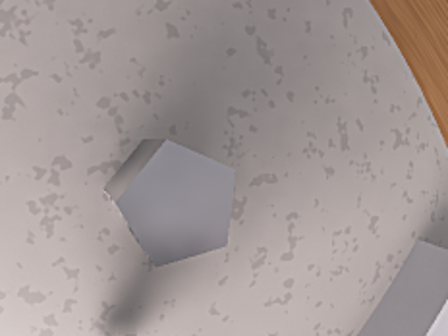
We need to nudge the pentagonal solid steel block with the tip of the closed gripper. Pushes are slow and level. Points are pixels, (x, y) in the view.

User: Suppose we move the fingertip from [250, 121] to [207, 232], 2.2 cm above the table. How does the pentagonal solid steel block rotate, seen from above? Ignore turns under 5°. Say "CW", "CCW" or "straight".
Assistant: CW
